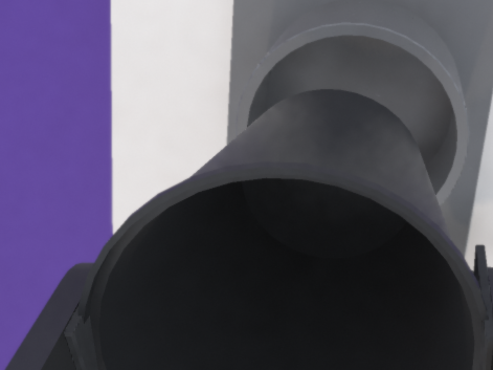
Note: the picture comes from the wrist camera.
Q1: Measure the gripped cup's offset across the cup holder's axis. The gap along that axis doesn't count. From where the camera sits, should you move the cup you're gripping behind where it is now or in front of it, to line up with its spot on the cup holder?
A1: In front
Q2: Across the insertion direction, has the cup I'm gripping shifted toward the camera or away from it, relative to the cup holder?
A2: It has shifted away from the camera.
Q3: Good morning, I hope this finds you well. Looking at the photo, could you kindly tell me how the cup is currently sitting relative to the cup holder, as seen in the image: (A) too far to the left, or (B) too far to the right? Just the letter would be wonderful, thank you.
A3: A
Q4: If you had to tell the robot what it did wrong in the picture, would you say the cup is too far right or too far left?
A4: I'd say it's too far left.
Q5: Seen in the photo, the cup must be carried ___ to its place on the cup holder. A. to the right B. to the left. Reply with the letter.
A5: A
